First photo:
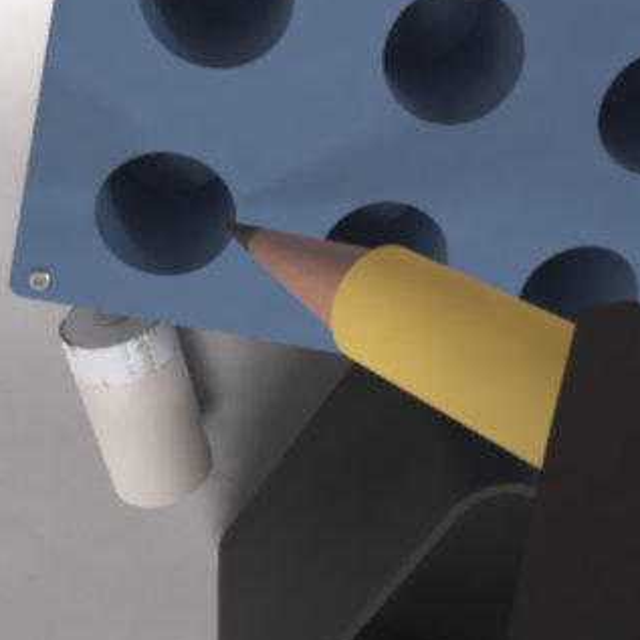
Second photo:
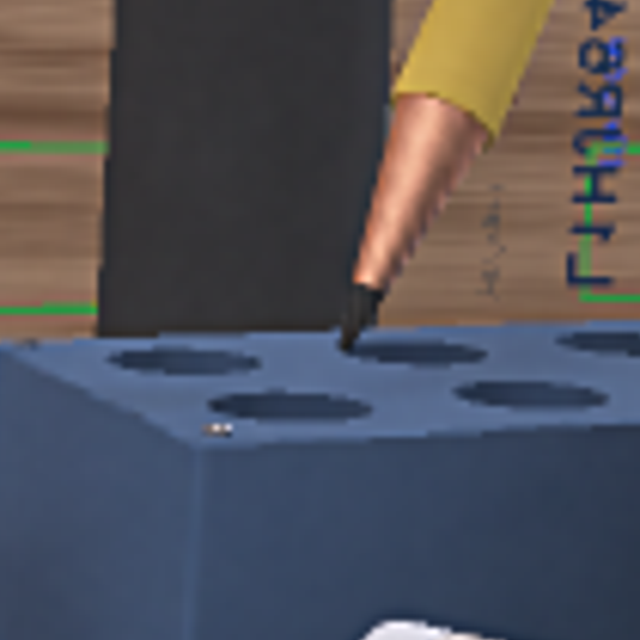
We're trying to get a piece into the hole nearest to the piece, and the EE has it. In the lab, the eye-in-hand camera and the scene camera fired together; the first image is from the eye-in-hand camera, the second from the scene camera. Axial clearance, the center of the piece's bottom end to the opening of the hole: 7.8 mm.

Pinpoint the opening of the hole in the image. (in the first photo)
(166,216)
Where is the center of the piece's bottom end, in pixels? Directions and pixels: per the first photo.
(228,226)
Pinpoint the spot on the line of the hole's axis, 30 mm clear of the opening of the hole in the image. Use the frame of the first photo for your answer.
(158,300)
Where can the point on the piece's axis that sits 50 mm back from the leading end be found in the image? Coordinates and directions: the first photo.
(410,319)
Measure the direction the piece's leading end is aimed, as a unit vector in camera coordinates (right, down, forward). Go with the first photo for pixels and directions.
[-0.66, -0.31, 0.69]
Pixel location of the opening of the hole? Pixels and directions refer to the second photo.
(290,406)
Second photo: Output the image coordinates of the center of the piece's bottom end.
(343,349)
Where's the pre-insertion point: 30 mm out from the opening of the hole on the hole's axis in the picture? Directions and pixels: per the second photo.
(300,215)
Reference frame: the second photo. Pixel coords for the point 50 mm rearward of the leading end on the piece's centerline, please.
(458,83)
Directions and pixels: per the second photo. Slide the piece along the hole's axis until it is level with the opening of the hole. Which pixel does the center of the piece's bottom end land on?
(340,398)
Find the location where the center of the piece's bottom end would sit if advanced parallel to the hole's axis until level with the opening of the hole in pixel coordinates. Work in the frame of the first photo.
(228,206)
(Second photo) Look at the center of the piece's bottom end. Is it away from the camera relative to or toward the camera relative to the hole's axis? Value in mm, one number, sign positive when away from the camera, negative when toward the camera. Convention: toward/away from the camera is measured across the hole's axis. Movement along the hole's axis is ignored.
8.8
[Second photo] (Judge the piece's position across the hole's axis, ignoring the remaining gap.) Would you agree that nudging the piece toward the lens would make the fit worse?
No
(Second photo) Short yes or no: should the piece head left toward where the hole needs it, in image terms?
Yes
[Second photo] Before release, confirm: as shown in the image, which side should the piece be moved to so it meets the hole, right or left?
Left
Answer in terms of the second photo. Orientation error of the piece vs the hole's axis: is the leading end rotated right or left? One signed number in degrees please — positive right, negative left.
-20
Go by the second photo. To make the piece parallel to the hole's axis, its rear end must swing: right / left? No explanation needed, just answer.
left
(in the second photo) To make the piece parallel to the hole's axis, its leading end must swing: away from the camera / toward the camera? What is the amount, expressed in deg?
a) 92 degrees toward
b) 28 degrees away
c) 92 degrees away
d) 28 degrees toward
b
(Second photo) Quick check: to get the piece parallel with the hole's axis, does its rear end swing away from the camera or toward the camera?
toward
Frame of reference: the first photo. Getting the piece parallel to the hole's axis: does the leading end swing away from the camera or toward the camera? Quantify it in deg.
toward, 11 degrees
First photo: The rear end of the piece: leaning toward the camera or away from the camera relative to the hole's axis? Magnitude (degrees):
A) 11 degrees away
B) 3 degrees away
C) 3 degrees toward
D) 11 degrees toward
D
